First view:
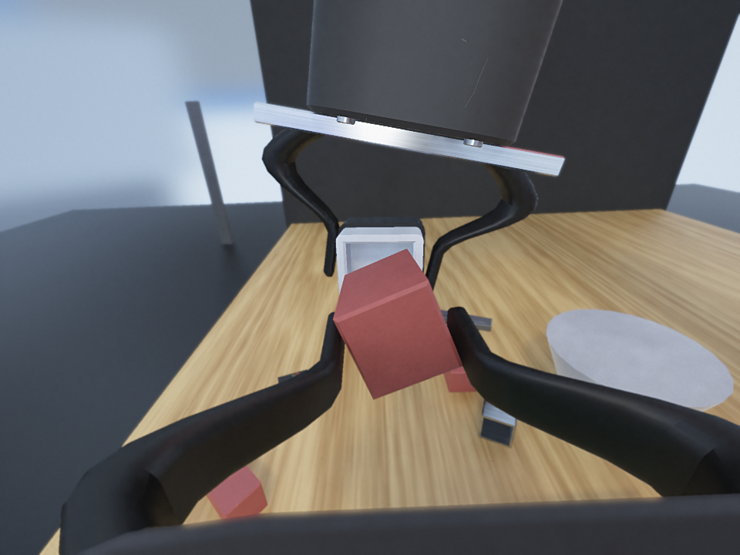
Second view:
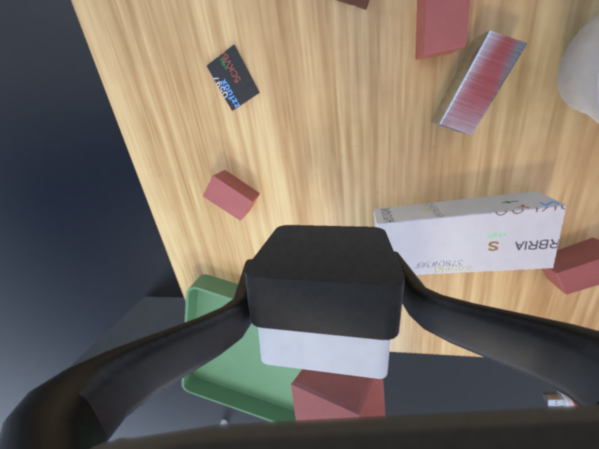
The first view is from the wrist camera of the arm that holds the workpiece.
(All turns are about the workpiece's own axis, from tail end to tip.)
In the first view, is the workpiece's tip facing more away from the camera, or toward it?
away
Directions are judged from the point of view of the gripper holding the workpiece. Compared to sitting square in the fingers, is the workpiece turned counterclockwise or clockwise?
counterclockwise
